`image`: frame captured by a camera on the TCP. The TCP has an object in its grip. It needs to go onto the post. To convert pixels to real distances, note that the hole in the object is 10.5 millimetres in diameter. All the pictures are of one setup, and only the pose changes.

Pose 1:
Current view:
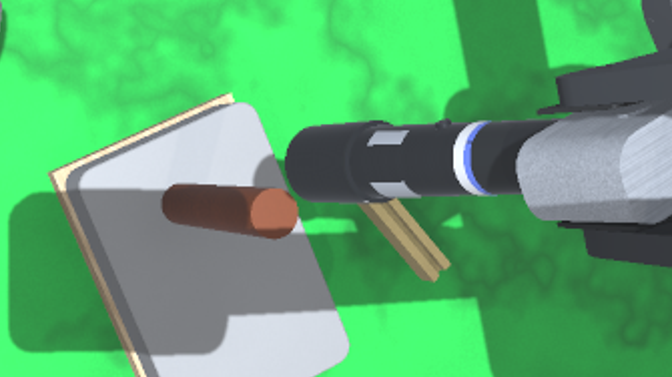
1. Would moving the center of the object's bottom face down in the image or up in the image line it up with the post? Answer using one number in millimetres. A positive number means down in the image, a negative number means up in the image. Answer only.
10.0
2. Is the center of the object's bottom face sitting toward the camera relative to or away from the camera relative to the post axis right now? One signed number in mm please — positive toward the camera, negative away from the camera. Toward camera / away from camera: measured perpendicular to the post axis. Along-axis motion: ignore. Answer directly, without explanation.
-3.2
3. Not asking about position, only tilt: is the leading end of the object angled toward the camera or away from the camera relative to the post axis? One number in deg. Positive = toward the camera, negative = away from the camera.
10.2
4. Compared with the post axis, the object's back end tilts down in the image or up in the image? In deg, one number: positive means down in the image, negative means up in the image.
-1.7
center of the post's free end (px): [274, 213]
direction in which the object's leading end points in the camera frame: [-0.48, 0.01, 0.88]

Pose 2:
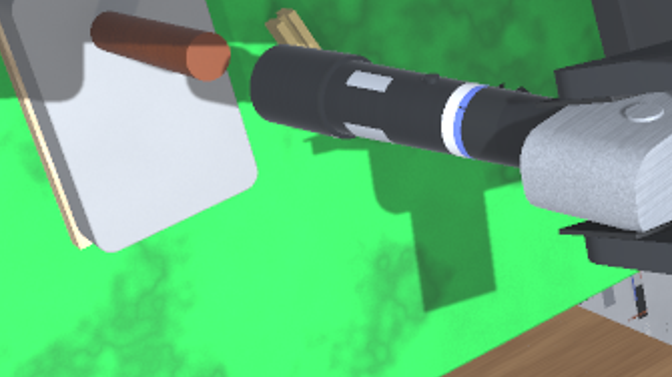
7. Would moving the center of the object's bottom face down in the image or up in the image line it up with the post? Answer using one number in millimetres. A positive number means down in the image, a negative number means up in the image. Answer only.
-1.5
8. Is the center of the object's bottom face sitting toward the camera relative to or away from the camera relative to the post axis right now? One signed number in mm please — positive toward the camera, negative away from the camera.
-0.6
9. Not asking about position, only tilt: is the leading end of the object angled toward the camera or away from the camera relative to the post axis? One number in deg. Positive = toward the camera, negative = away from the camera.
11.8
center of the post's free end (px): [208, 56]
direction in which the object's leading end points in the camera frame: [-0.58, -0.19, 0.79]

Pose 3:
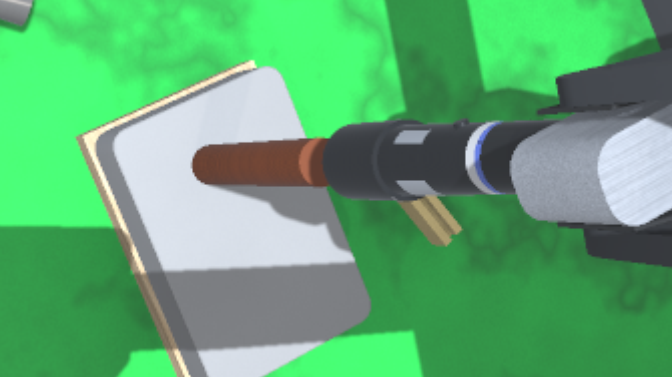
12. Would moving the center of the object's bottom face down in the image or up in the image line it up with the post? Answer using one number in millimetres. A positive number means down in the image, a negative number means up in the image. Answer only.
0.0
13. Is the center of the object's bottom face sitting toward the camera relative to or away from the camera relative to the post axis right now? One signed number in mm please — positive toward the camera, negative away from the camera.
0.0
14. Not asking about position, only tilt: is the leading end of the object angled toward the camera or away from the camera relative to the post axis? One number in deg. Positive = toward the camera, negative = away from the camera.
0.0
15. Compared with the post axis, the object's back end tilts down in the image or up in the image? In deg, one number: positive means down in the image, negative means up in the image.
0.0
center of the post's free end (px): [321, 162]
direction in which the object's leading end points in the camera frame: [-0.36, 0.00, 0.93]

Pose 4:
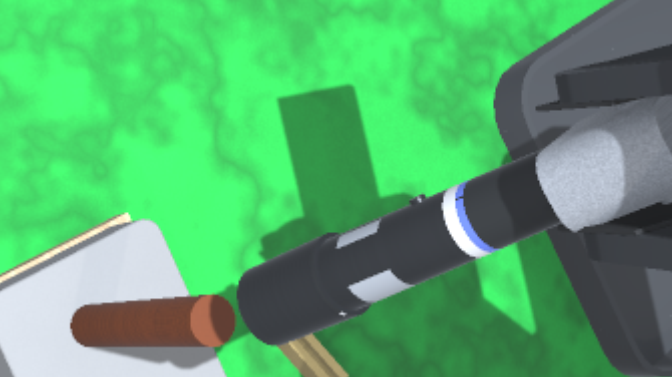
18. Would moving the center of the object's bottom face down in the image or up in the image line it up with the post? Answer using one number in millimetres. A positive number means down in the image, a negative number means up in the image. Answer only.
2.1
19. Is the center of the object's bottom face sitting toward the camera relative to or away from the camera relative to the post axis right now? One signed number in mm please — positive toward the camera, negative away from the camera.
0.6
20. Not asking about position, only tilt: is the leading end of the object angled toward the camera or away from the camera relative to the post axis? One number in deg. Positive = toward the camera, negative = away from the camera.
14.4
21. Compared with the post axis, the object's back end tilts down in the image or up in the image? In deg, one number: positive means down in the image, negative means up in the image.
-14.5
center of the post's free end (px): [213, 320]
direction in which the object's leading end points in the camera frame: [-0.64, 0.37, 0.68]

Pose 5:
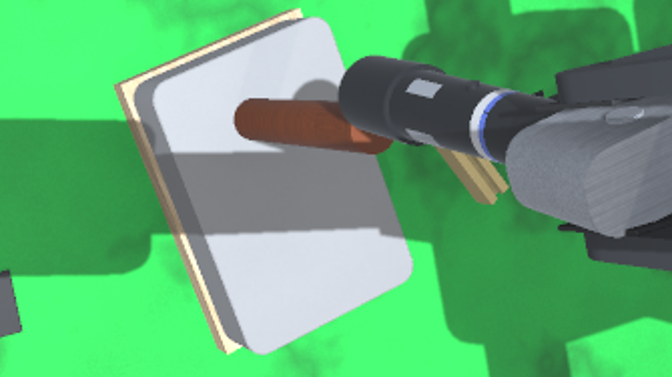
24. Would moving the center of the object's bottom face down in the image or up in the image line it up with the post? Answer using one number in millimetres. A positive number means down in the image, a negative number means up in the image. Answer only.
6.8
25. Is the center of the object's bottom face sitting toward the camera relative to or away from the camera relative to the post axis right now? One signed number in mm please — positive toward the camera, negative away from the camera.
1.4
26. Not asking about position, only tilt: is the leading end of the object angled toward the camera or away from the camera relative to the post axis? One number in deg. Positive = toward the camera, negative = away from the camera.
-1.5
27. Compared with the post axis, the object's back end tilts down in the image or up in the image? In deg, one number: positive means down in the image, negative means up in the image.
6.2
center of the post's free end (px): [373, 128]
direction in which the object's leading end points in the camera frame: [-0.31, -0.18, 0.93]
